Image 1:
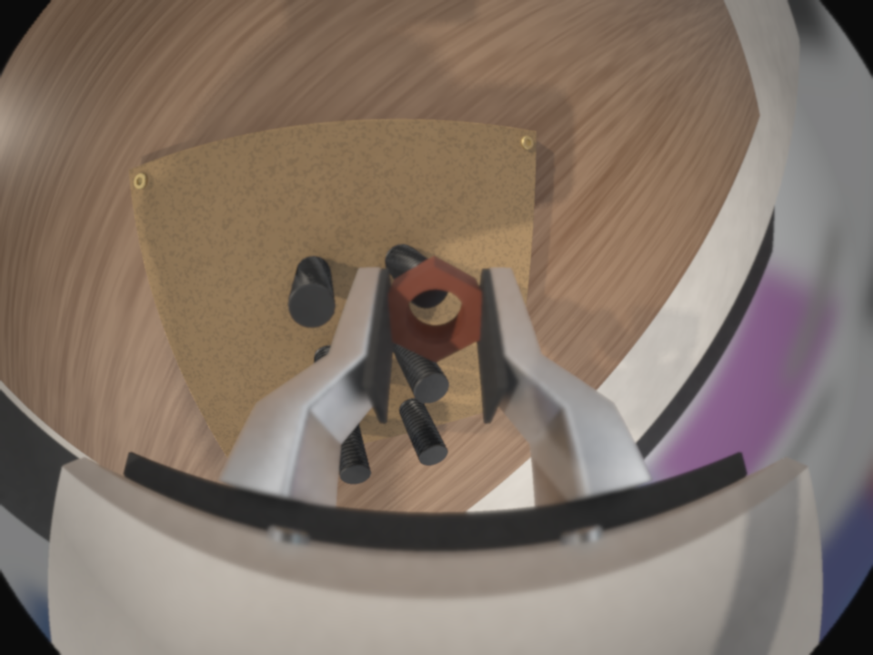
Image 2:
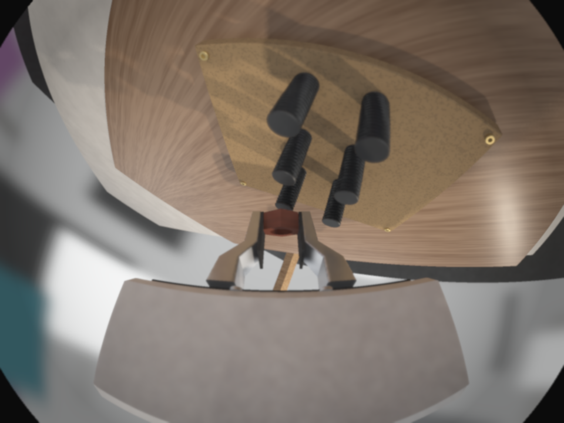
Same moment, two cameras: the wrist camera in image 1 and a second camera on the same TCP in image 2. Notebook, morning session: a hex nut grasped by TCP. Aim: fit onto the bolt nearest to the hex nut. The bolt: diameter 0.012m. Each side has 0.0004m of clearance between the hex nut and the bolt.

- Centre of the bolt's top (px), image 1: (429, 288)
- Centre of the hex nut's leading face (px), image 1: (435, 300)
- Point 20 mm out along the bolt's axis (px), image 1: (462, 321)
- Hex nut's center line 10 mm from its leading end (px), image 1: (435, 317)
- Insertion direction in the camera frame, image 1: [-0.34, -0.42, 0.84]
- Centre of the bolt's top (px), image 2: (283, 208)
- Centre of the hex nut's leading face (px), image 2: (281, 215)
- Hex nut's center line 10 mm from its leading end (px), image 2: (281, 231)
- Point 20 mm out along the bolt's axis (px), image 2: (271, 238)
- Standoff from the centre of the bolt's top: 5 mm
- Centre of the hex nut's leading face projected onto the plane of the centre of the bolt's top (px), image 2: (284, 207)
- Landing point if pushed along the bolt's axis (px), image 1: (428, 293)
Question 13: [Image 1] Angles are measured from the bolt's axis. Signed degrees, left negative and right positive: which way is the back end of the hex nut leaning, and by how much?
-20°
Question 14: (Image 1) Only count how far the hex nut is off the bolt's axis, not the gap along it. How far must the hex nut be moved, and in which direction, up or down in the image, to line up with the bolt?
1 mm up
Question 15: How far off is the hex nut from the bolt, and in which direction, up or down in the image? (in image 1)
1 mm down
